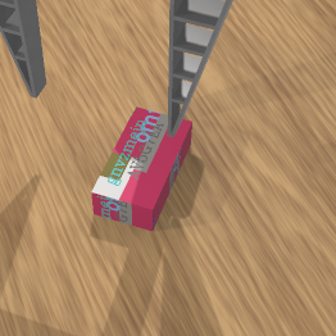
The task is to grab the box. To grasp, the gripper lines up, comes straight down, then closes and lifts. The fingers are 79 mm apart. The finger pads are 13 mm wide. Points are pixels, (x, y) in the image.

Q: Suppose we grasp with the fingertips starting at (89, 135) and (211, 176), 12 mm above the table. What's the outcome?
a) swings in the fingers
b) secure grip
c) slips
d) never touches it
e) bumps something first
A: b
